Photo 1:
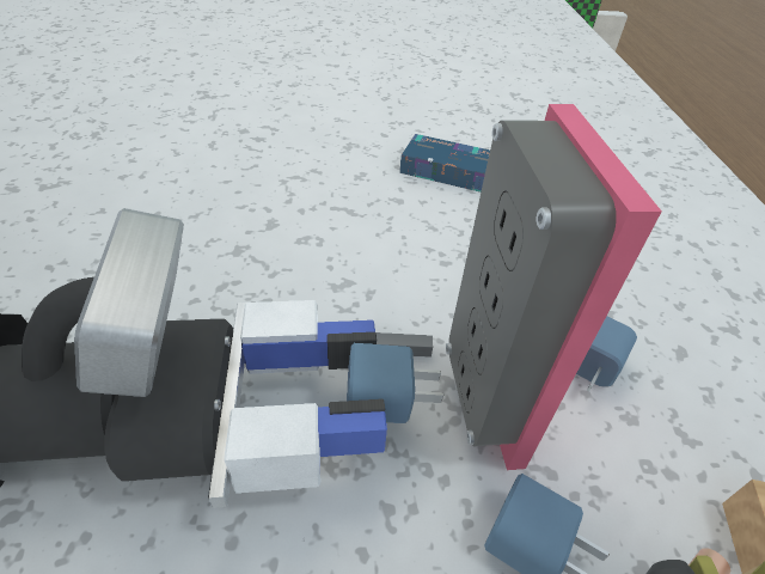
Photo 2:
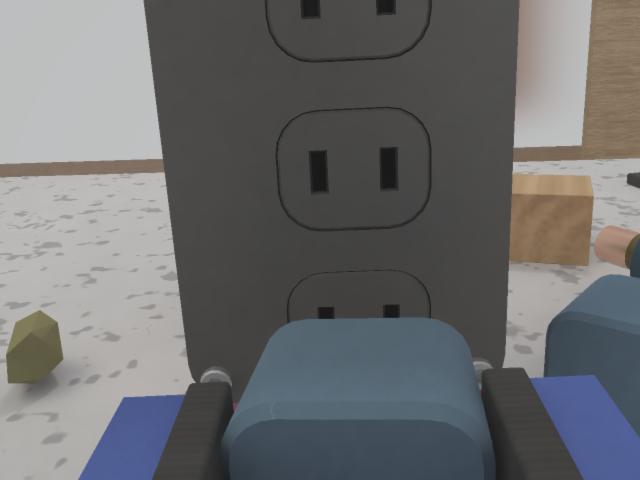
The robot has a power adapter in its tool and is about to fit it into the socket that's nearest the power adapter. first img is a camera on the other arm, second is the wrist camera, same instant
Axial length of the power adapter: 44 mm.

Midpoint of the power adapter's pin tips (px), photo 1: (441, 386)
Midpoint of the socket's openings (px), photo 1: (465, 381)
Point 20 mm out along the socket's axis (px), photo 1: (424, 383)
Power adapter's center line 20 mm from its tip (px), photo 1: (399, 384)
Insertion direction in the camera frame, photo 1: [0.99, -0.03, 0.12]
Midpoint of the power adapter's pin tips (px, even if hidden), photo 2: (372, 354)
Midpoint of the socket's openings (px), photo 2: (359, 324)
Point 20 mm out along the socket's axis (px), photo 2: (363, 376)
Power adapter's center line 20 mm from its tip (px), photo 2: (366, 409)
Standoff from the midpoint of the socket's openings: 12 mm
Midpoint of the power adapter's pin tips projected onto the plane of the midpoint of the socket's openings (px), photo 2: (368, 325)
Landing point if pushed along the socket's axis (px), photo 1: (466, 385)
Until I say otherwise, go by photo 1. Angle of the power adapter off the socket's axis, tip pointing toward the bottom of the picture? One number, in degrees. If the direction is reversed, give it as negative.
7
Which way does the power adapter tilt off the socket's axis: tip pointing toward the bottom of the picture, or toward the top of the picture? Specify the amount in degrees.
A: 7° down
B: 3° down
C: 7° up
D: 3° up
A
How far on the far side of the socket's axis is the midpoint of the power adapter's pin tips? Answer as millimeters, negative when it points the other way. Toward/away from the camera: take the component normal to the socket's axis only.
-1
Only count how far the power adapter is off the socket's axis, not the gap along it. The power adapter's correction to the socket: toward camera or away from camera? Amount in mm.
Away from camera, 1 mm.
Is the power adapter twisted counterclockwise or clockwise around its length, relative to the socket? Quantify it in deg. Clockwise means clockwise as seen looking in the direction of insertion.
1° counterclockwise
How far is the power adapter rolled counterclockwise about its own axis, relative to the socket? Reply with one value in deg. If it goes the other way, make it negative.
1
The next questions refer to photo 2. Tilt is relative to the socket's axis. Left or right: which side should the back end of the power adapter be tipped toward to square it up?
Right
